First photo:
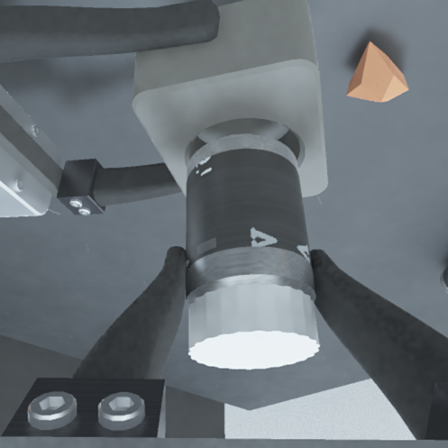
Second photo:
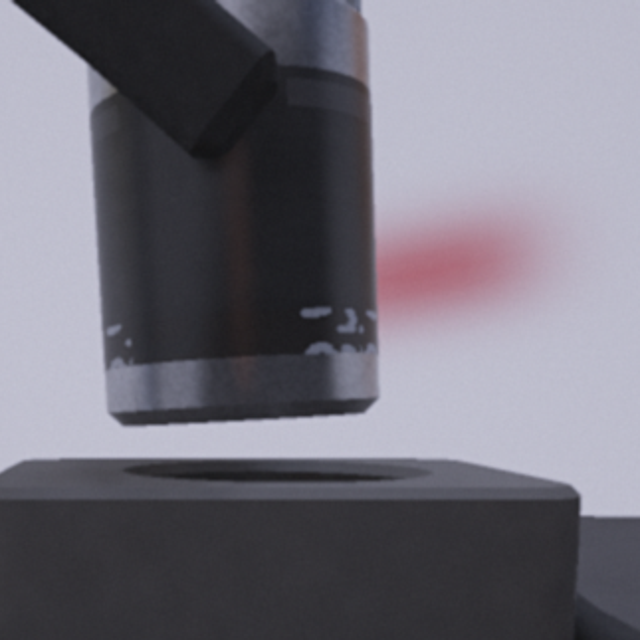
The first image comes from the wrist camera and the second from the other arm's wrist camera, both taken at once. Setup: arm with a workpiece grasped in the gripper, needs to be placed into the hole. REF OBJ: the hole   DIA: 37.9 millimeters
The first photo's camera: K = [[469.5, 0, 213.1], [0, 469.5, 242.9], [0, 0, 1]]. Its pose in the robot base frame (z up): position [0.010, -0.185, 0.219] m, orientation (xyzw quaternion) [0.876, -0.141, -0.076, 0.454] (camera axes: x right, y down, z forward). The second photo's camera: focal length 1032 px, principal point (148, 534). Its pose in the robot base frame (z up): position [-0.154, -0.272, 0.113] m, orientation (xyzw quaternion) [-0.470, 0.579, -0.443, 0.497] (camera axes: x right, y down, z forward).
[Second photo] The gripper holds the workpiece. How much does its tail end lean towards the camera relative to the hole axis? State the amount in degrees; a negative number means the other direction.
-1
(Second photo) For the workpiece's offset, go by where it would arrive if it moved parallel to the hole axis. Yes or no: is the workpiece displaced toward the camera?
Yes
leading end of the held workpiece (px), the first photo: (241, 167)
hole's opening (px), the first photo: (244, 158)
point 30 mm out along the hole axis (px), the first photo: (248, 237)
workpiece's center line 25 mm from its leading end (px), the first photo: (245, 233)
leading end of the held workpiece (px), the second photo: (242, 420)
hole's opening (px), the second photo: (275, 469)
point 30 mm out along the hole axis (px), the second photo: (278, 239)
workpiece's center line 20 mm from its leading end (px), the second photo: (235, 266)
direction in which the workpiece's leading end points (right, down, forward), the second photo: [0.06, 0.99, 0.11]
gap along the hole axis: 6.6 mm
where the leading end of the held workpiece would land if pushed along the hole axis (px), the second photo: (241, 470)
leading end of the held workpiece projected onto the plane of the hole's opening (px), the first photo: (240, 151)
